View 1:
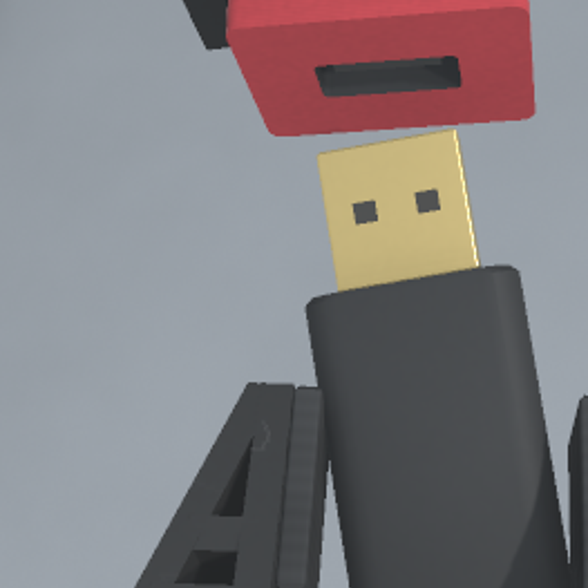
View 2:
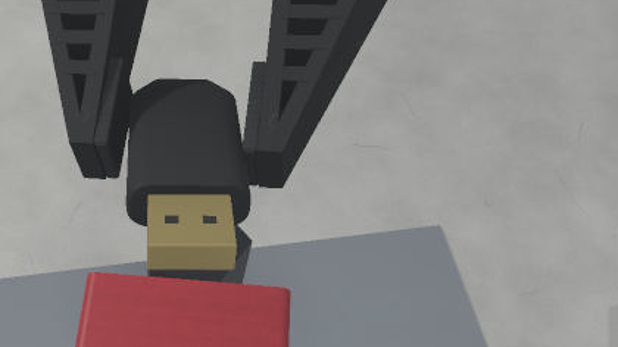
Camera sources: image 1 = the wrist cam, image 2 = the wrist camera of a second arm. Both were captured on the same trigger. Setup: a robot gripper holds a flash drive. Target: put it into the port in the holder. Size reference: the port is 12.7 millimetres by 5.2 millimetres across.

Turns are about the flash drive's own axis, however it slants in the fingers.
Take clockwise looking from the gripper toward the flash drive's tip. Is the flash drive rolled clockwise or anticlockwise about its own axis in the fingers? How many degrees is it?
anticlockwise, 4 deg

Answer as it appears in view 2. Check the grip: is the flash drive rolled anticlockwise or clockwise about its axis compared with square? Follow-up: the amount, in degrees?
clockwise, 4 deg

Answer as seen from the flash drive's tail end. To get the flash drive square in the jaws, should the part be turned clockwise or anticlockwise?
clockwise
